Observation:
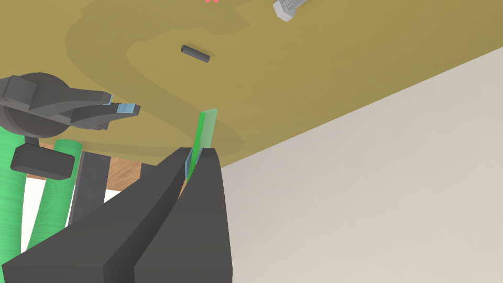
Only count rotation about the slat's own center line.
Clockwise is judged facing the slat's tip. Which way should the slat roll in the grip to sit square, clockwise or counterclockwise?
clockwise
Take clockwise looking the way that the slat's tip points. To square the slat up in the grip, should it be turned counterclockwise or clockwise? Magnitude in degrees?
counterclockwise, 10.3 degrees
